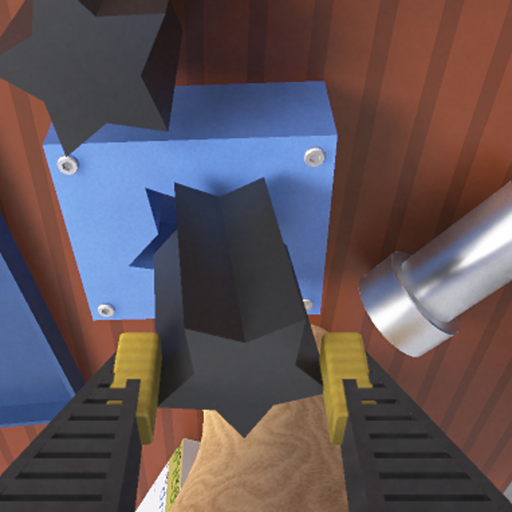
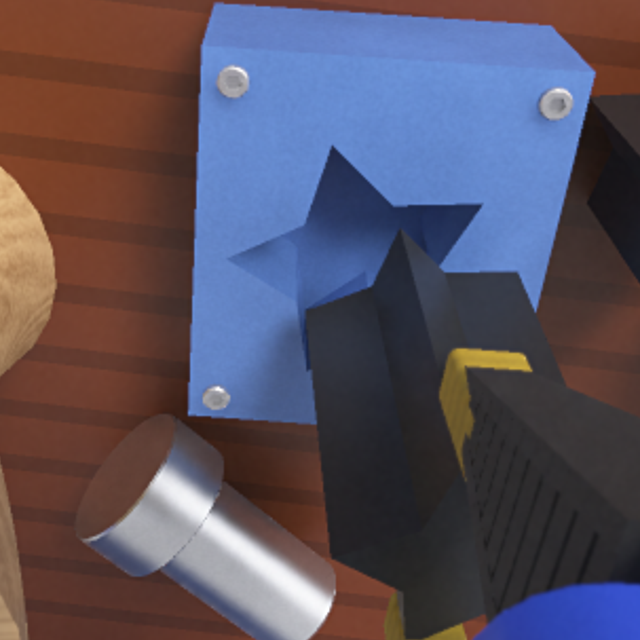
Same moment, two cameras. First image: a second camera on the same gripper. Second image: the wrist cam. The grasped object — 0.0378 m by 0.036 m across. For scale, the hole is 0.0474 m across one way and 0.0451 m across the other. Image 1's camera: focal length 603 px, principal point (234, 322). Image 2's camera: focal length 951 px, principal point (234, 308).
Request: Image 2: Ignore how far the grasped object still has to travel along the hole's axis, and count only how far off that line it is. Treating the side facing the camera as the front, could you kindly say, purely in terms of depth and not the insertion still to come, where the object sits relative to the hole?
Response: Behind it
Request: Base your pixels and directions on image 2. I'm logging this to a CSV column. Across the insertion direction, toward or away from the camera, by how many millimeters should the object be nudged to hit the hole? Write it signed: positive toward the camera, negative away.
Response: 8.2
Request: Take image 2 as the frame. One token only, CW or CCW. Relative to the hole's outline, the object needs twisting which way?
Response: CCW
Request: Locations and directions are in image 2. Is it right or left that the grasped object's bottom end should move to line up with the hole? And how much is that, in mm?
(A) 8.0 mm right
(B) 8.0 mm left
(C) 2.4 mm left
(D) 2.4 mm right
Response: B
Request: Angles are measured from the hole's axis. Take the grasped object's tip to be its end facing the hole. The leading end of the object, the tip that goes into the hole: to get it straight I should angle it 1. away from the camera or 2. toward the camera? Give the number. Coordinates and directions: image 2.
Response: 1
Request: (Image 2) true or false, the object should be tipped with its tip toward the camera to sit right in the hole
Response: false
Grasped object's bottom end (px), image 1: (220, 231)
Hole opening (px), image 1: (203, 244)
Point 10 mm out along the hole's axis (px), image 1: (202, 266)
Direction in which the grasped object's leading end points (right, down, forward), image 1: [-0.11, -0.67, 0.73]
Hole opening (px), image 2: (360, 268)
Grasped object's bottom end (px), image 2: (413, 318)
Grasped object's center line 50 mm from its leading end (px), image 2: (469, 535)
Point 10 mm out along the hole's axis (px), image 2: (363, 295)
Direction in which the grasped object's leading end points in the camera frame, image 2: [0.00, -0.60, 0.80]
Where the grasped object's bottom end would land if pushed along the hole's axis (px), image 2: (409, 298)
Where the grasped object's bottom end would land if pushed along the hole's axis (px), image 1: (220, 215)
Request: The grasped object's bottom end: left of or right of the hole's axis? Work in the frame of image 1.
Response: Right
